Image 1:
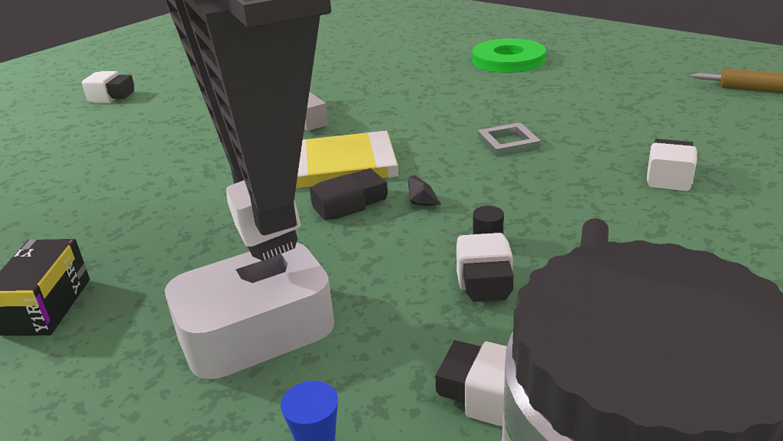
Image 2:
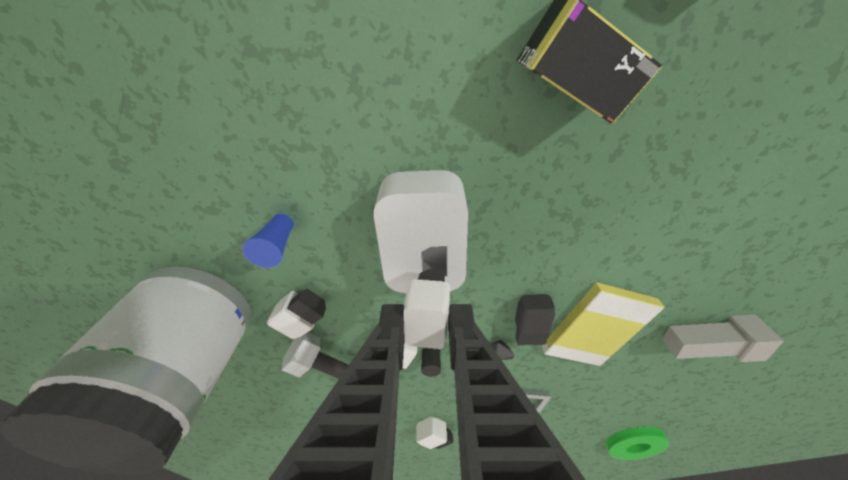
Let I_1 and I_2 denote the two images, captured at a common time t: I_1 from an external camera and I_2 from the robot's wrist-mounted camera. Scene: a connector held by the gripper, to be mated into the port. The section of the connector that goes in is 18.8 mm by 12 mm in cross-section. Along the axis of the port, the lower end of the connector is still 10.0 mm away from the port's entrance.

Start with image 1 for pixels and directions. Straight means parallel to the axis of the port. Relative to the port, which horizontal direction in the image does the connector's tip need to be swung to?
Left
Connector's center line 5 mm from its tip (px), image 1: [271, 236]
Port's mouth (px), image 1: [263, 269]
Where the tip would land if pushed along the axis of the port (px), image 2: [431, 270]
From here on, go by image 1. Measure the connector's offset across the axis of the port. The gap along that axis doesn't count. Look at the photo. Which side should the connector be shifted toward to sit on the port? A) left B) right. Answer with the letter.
A
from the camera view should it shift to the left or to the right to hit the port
to the left
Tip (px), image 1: [274, 246]
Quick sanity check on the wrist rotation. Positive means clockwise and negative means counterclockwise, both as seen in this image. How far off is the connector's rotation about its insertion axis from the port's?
2°
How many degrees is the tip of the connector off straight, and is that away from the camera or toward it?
8°, away from the camera
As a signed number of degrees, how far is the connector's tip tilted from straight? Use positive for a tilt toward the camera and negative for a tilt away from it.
-8°
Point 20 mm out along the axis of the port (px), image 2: [435, 292]
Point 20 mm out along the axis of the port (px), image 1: [255, 226]
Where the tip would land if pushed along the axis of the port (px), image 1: [278, 266]
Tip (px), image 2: [432, 285]
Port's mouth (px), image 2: [434, 262]
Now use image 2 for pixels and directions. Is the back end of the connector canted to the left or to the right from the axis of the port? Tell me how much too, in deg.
7° left
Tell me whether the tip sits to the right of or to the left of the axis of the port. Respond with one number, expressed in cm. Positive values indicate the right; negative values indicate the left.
-0.1
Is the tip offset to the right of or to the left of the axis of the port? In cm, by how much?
0.1 cm left
